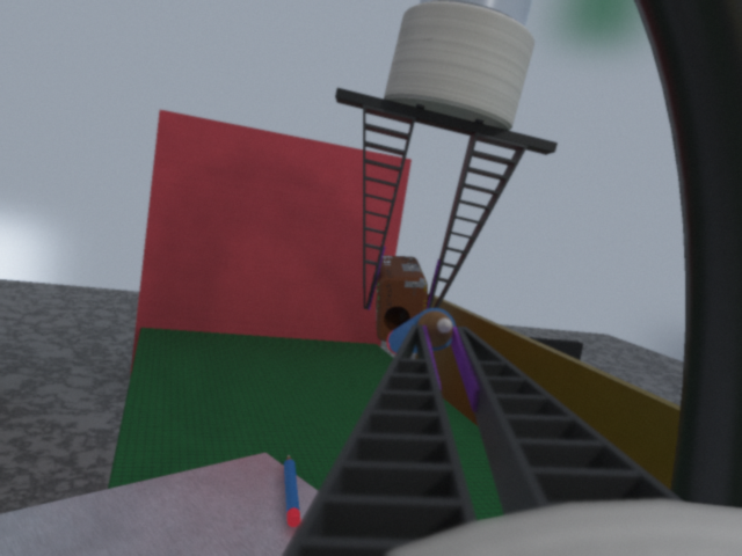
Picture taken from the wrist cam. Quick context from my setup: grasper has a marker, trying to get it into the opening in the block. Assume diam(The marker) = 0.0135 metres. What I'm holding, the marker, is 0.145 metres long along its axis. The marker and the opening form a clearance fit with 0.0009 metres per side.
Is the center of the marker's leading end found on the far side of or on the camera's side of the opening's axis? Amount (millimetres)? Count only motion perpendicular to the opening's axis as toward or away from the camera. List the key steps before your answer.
Leading end at (399, 342), opening at (397, 319)
Gap along the axis ≈ 26.5 mm
Pushed straight in, it lands at (396, 327)
Its miss has a component of 7.9 px away from the camera
Scale that way ≈ 1.67 px/mm
Offset = 7.9 / 1.67 = 4.7 mm
Answer: far side, 4.7 mm

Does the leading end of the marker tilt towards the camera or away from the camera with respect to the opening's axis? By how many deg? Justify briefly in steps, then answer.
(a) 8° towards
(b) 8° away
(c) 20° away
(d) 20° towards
Leading end at (399, 342)
50 mm back along its center line: (409, 338)
If it were straight, that would be at (404, 378)
The difference has a component of 36.7 px towards the camera
At about 2.13 px/mm, that's 36.7 / 2.13 = 17.2 mm
Its rear end leans asin(17.2 / 50) = 20° that way, so its leading end points away from the camera
Answer: c

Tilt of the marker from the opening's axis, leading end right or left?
left

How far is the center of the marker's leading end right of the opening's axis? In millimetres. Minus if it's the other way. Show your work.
Leading end at (399, 342), opening at (397, 319)
Gap along the axis ≈ 26.5 mm
Pushed straight in, it lands at (396, 327)
Its miss has a component of 1.4 px left
Scale that way ≈ 1.74 px/mm
Offset = 1.4 / 1.74 = 0.8 mm
Answer: -0.8

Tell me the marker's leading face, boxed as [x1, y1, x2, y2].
[388, 331, 409, 352]

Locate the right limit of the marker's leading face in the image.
(409, 340)

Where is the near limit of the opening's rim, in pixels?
(395, 306)

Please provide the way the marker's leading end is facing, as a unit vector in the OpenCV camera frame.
[-0.04, 0.15, 0.99]
